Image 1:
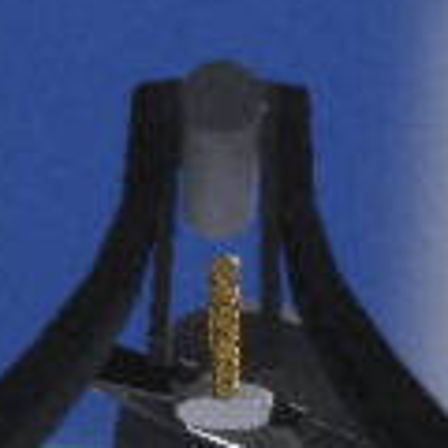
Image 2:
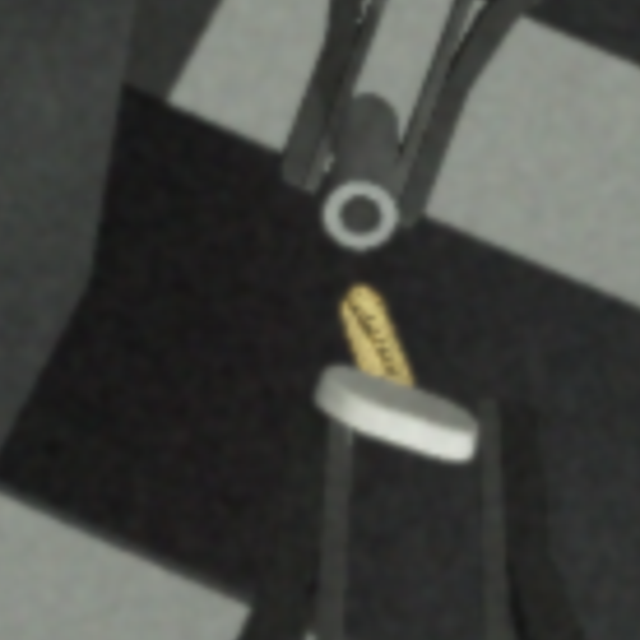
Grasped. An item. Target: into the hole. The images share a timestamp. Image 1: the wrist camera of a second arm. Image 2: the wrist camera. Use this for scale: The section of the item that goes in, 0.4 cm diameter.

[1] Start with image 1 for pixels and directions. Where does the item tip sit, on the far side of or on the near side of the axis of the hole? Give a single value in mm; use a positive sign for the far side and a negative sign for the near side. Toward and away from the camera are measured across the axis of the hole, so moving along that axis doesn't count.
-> 0
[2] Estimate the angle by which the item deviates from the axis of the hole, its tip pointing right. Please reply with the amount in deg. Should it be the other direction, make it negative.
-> -1
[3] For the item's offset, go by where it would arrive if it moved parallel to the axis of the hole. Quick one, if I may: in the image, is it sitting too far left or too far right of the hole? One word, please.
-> right
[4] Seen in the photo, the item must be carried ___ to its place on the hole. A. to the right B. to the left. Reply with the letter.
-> B
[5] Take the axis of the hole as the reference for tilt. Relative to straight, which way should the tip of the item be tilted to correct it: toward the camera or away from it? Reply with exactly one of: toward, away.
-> toward
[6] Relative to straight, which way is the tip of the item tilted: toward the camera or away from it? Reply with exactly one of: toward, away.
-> away
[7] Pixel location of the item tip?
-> (224, 267)
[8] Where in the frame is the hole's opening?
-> (218, 207)
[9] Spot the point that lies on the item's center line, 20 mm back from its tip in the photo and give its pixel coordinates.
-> (224, 349)
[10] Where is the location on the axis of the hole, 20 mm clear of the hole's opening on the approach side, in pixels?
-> (216, 268)
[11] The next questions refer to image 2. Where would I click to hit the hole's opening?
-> (360, 215)
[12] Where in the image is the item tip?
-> (361, 304)
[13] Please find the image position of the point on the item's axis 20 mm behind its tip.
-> (379, 358)
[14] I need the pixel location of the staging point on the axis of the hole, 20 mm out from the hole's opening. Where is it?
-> (354, 296)
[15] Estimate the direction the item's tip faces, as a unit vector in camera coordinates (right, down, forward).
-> [-0.07, -0.12, 0.99]
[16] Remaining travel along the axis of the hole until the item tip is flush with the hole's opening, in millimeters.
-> 21 mm
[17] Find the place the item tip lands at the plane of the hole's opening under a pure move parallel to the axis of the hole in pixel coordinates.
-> (366, 220)
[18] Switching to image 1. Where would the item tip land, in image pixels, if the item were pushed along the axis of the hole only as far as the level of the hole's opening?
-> (226, 204)
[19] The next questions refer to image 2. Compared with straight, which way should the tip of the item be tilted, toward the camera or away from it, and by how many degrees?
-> Toward the camera, 14°
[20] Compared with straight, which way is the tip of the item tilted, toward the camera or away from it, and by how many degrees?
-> Away from the camera, 14°
